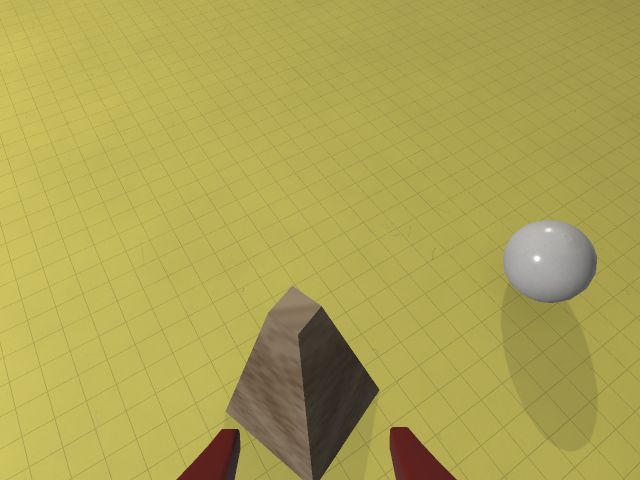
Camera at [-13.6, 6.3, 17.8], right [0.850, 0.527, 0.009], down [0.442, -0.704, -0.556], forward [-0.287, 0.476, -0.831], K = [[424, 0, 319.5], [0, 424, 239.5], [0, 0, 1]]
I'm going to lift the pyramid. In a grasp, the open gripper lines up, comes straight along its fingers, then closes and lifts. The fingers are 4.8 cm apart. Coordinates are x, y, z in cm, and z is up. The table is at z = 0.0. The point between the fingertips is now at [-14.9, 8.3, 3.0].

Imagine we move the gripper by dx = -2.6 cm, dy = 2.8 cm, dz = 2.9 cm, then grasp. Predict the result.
It's held firmly, and lifts cleanly.

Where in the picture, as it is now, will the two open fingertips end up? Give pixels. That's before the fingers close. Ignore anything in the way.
[214, 292] and [367, 291]

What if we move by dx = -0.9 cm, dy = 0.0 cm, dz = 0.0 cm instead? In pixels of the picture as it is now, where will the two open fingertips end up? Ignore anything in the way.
[219, 423] and [366, 422]

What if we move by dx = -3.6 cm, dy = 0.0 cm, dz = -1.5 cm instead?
[169, 389] and [297, 388]

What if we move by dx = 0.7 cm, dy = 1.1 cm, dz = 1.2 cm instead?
[273, 412] and [430, 411]
